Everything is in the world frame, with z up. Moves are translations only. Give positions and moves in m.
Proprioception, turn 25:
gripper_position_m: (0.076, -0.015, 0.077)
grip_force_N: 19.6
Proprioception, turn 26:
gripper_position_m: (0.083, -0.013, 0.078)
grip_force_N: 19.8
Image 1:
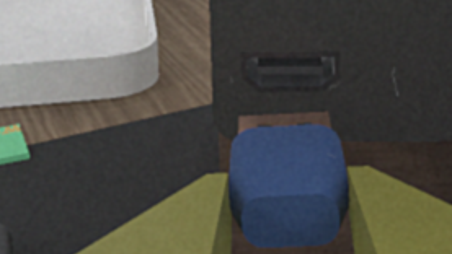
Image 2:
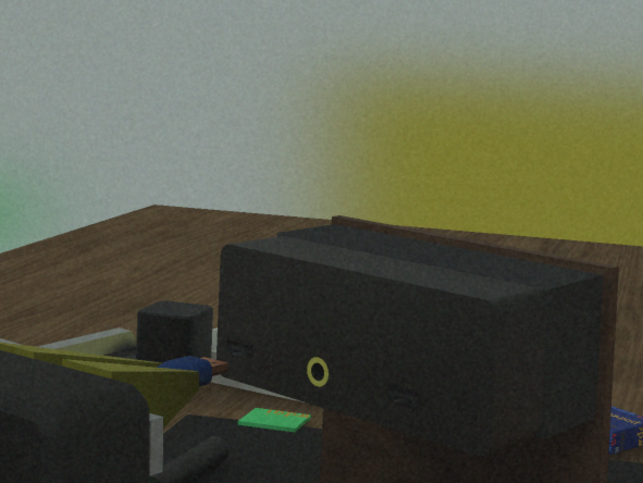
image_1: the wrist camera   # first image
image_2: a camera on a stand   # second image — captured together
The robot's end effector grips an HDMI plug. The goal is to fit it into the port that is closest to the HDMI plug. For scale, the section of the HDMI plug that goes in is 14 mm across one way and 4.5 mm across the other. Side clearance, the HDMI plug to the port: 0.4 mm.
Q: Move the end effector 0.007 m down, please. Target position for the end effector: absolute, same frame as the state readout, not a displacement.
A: (0.083, -0.013, 0.071)

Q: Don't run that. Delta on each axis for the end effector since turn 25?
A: (0.007, 0.002, 0.001)
